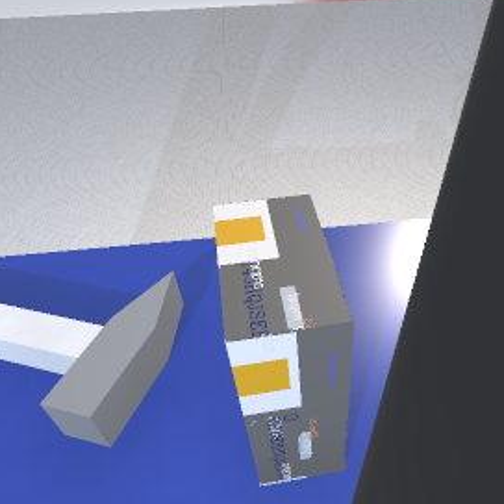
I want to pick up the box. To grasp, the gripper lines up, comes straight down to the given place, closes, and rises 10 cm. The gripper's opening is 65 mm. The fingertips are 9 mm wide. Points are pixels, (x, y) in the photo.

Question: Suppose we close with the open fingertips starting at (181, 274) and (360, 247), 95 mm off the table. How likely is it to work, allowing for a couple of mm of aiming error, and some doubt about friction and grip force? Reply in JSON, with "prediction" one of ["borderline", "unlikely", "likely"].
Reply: {"prediction": "borderline"}
